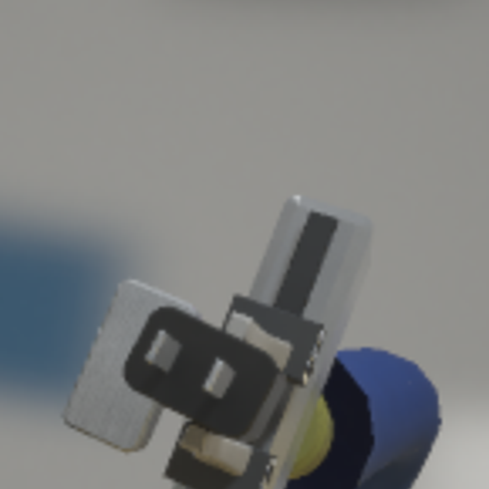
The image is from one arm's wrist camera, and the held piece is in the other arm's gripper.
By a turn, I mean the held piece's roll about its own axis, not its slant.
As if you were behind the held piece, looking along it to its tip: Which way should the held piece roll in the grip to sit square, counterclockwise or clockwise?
Clockwise
